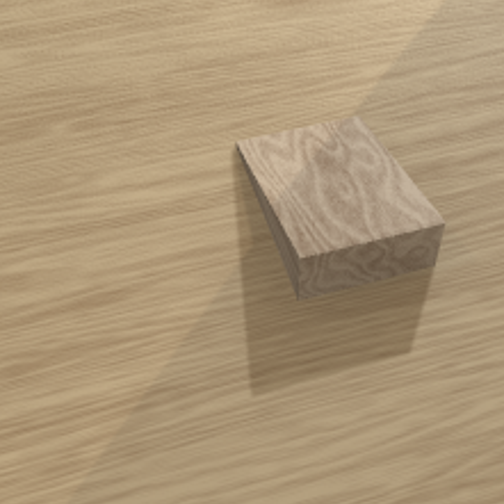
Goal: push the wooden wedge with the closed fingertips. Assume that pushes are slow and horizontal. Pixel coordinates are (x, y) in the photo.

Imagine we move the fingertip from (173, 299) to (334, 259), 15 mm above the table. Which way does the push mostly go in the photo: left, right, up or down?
right

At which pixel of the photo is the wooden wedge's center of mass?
(341, 209)

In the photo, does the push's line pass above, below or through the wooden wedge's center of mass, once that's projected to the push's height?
Below it

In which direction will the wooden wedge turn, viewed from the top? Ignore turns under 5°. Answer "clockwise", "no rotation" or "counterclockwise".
counterclockwise
